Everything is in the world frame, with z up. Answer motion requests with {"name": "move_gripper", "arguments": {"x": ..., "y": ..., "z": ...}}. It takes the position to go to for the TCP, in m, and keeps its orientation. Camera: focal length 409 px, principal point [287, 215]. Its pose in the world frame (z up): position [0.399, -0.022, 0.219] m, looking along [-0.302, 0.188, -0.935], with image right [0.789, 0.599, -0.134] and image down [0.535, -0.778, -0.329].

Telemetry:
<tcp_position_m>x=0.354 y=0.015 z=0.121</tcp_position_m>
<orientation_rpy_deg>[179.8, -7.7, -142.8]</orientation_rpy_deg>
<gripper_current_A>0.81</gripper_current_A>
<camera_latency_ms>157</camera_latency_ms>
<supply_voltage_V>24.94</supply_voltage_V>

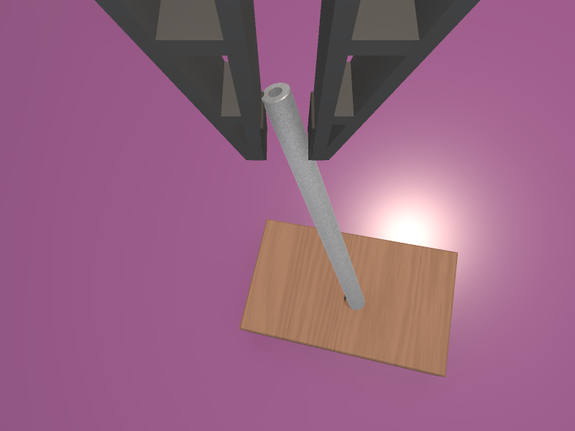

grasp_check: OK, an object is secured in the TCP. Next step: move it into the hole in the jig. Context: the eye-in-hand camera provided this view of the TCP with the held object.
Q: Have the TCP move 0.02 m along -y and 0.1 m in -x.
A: {"name": "move_gripper", "arguments": {"x": 0.254, "y": -0.005, "z": 0.121}}
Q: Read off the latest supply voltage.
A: 24.94 V
